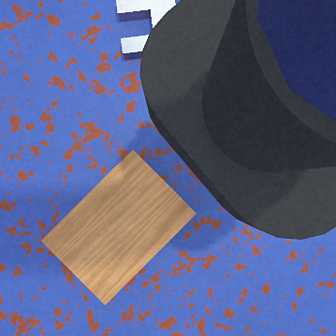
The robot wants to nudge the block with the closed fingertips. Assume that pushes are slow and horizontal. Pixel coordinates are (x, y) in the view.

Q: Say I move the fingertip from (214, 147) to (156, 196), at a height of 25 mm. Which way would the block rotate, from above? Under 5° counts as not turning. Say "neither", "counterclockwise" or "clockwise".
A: neither
